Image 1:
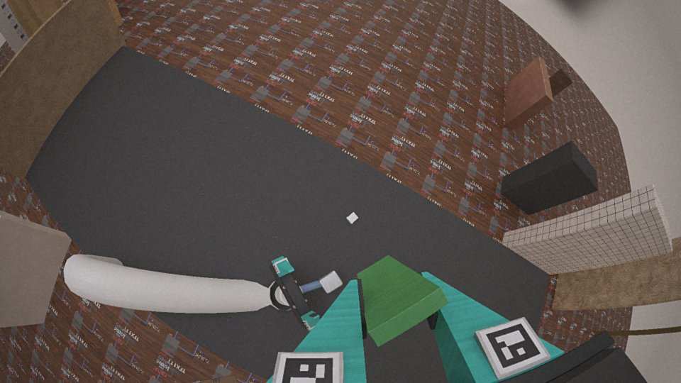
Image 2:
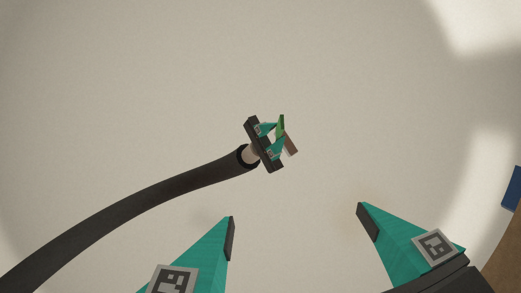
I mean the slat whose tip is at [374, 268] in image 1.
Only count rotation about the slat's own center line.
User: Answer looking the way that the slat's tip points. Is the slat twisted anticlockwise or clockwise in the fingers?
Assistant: anticlockwise
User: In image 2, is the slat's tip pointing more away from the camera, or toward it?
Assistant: toward
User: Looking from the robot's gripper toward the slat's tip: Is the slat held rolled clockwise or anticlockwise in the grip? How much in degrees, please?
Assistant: 27° anticlockwise
